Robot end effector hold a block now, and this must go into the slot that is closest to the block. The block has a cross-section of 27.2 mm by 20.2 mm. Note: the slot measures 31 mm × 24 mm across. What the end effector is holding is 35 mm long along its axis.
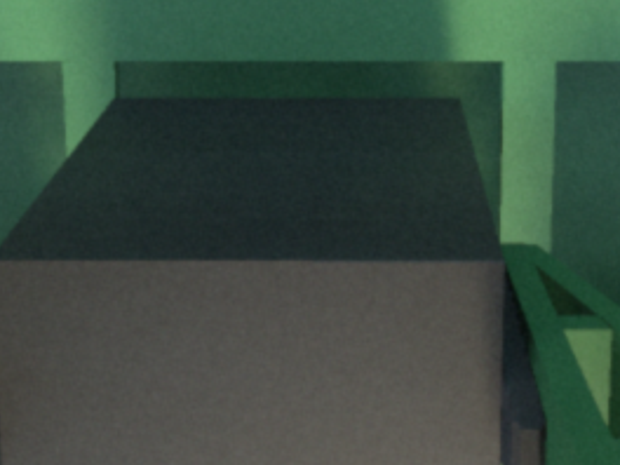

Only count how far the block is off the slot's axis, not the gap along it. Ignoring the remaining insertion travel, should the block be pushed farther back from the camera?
No.

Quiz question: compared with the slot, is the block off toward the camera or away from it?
Away from it

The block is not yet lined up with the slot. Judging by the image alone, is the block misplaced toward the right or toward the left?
Toward the left
